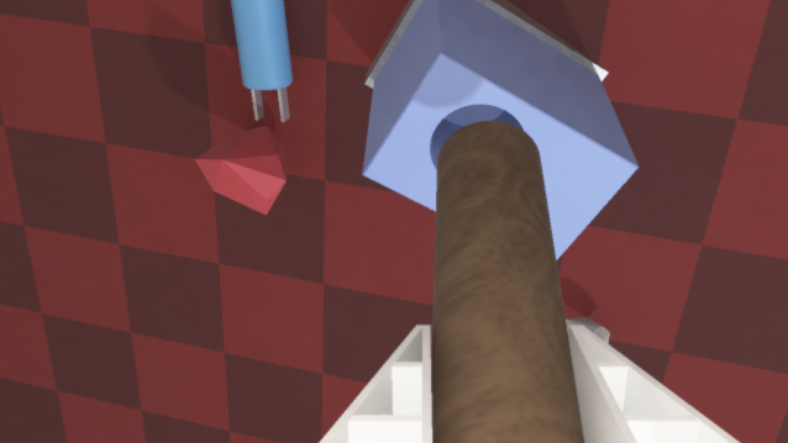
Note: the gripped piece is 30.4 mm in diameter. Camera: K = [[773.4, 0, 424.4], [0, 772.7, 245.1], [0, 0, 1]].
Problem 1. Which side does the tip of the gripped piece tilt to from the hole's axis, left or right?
Right
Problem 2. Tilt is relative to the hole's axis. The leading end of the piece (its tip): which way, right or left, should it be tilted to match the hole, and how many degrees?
Left, 2°
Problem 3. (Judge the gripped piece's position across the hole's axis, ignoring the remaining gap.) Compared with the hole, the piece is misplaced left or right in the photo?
Right
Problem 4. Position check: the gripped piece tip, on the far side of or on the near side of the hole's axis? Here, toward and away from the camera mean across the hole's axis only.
Near side
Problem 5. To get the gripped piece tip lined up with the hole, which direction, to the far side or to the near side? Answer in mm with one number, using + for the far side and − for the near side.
9.4
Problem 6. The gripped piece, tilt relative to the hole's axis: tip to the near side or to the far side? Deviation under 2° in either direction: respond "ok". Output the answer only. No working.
Near side
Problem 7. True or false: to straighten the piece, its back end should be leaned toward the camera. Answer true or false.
true
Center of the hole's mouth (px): (478, 148)
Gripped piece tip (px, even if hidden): (488, 161)
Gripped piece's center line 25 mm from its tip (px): (491, 213)
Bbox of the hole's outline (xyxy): [430, 104, 526, 189]
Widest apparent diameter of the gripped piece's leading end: 89 px
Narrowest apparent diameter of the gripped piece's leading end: 74 px
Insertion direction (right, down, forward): [0.00, -0.59, 0.81]
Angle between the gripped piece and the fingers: 18°
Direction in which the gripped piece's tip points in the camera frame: [0.03, -0.65, 0.76]
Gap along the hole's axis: 25.2 mm
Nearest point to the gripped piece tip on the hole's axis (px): (482, 189)
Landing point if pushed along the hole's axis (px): (483, 122)
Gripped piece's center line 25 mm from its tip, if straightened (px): (494, 208)
